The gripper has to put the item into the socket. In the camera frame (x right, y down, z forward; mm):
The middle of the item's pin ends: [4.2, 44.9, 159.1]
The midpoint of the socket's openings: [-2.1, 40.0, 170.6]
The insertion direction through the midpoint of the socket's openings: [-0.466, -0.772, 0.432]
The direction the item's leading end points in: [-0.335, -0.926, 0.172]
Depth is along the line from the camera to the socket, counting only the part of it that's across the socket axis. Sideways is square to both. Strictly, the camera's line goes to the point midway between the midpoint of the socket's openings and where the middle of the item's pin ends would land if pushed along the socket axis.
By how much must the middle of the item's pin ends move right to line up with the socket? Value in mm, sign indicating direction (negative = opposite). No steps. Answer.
-1.9
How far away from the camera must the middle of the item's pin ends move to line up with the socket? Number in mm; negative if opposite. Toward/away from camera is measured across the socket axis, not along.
7.5
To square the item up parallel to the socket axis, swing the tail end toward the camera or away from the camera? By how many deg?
17 degrees toward
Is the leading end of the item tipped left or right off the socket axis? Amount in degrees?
9 degrees right
